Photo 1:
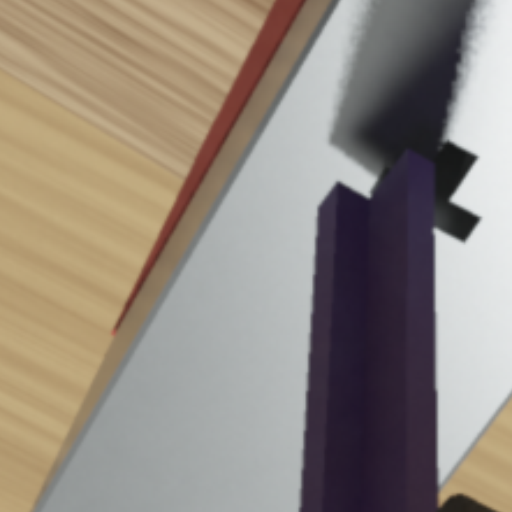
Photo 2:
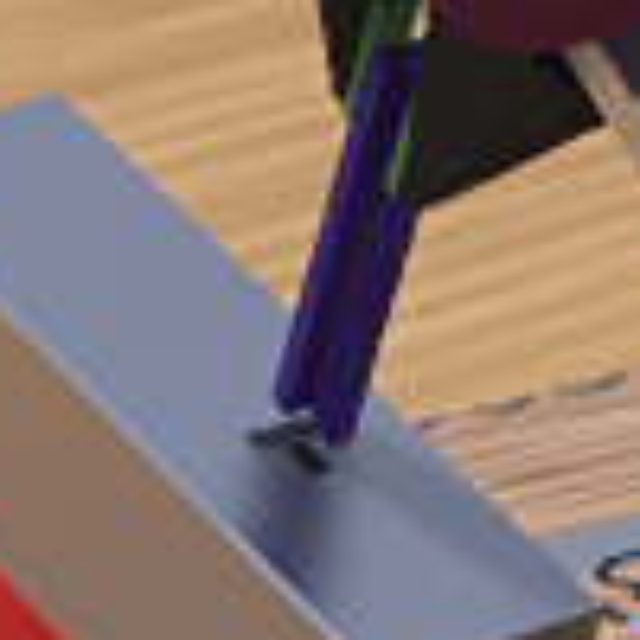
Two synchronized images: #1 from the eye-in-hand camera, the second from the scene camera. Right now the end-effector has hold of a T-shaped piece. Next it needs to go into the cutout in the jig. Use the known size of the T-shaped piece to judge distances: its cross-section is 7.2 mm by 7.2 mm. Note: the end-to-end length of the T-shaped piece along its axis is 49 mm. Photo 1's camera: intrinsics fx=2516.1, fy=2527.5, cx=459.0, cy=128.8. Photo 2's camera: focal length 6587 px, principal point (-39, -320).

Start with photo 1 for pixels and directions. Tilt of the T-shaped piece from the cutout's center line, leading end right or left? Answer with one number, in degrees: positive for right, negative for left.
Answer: -11

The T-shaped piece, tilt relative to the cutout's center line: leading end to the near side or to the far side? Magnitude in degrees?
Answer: 11° to the far side

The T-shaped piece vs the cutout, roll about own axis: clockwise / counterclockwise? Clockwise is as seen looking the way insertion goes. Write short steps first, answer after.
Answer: Across its leading end, its midline runs from (346, 165) to (435, 215)
Matched to the cutout, that would run from (343, 170) to (438, 210)
So it's rolled about 7° clockwise
Answer: clockwise
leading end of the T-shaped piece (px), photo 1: (391, 190)
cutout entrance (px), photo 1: (439, 183)
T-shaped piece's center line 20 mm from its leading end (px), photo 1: (388, 366)
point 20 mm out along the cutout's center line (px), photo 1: (368, 384)
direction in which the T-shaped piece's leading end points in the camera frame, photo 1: [-0.02, -0.51, 0.86]
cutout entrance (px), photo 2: (297, 449)
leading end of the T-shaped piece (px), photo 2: (322, 417)
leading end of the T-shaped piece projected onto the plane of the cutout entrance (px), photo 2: (318, 437)
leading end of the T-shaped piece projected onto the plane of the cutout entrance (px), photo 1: (398, 170)

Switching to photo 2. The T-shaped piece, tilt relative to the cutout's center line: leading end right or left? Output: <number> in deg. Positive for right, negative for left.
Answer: -3

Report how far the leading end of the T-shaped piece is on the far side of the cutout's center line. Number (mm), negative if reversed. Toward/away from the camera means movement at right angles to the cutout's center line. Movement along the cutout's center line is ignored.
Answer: 2.5

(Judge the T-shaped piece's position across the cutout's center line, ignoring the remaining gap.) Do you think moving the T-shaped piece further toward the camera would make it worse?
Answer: No
